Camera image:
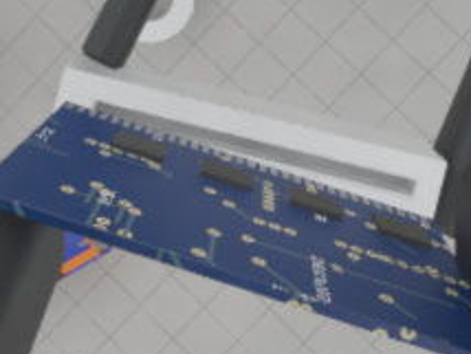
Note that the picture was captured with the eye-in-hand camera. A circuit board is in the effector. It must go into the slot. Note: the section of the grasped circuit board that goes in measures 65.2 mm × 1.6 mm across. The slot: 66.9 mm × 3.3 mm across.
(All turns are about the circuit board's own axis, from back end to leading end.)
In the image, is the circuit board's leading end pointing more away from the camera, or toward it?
Away
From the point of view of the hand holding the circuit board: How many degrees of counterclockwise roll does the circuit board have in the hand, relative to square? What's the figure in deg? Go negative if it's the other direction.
-17
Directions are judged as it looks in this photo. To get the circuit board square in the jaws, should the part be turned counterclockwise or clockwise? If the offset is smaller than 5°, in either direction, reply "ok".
Counterclockwise
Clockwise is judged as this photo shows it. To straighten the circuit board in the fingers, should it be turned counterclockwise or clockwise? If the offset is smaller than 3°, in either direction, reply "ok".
Counterclockwise
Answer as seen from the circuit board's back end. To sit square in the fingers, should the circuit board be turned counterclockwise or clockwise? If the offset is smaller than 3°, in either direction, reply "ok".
Counterclockwise
